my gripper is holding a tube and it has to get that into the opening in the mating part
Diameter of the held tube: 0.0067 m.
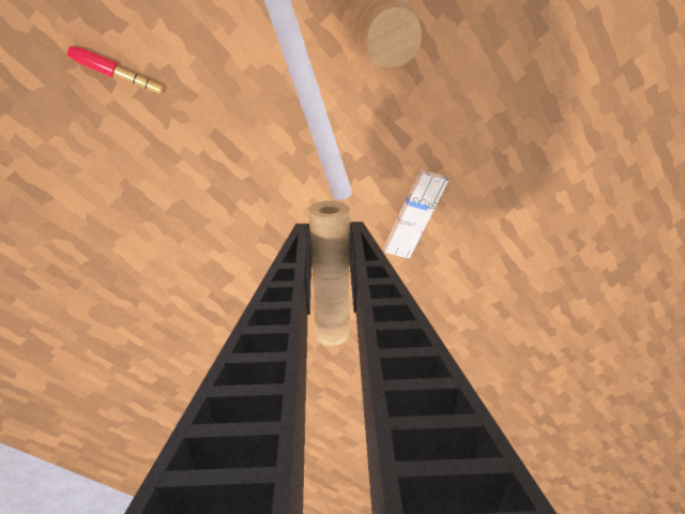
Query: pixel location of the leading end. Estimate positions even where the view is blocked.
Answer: [342, 195]
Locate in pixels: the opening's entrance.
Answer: [329, 208]
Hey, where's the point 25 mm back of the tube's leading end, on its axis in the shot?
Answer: [319, 126]
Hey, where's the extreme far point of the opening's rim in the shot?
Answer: [329, 204]
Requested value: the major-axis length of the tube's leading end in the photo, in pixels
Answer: 20
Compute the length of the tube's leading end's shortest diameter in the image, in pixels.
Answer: 9
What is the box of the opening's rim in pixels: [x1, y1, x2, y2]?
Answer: [319, 204, 338, 213]
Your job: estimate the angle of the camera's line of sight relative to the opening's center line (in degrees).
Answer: 65.5
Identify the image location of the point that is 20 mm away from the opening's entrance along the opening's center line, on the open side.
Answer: [327, 152]
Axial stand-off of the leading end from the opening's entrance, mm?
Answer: 5.4 mm
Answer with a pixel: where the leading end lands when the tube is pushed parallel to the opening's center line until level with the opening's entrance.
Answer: [343, 209]
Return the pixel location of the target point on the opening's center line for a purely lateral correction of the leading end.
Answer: [328, 194]
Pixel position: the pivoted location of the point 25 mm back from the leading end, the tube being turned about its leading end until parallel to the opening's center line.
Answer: [342, 120]
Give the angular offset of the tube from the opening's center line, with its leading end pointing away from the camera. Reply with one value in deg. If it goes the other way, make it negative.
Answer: 5.1
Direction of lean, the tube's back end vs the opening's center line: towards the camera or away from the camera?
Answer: towards
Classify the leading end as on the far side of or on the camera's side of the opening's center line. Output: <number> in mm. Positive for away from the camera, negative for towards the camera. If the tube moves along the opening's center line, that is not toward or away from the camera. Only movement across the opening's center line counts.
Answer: -0.7
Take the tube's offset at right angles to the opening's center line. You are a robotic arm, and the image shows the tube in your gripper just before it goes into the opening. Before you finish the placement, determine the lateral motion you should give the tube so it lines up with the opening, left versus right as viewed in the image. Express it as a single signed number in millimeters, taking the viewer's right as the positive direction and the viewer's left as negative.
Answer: -4.8 mm
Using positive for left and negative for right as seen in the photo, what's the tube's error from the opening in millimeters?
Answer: -4.8 mm
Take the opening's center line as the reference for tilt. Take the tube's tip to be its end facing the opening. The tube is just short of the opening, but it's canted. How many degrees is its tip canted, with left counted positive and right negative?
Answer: -16.2°
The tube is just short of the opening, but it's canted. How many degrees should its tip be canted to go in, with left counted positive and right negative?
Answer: +16.2°
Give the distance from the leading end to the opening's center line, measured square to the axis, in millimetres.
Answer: 4.9
